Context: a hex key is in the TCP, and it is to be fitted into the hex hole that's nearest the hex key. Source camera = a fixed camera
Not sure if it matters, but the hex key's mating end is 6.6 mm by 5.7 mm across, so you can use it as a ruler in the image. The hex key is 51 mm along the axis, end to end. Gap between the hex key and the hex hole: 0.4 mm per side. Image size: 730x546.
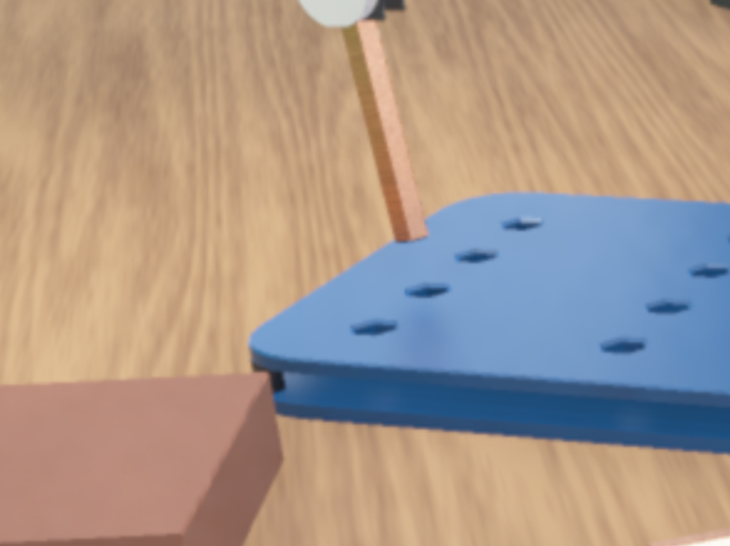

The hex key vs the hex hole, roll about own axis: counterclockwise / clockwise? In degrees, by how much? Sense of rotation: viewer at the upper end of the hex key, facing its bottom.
Hard to tell from this view: probably between 8° clockwise and 23° counterclockwise. A closer look or another angle would help.

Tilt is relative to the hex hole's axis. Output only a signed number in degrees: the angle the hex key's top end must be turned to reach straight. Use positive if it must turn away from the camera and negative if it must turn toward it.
-7

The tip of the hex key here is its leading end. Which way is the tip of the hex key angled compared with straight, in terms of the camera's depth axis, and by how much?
Toward the camera, 7°

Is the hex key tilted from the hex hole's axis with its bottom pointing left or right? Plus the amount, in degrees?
Right, 6°

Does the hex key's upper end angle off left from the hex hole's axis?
Yes

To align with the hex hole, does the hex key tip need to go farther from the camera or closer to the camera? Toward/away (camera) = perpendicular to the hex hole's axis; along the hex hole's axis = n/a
Closer

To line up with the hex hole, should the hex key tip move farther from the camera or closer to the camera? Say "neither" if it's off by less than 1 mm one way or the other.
Closer
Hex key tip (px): [412, 239]
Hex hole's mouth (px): [427, 290]
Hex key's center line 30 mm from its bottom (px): [368, 63]
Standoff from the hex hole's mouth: 7 mm
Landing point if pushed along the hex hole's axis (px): [418, 279]
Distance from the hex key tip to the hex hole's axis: 6 mm
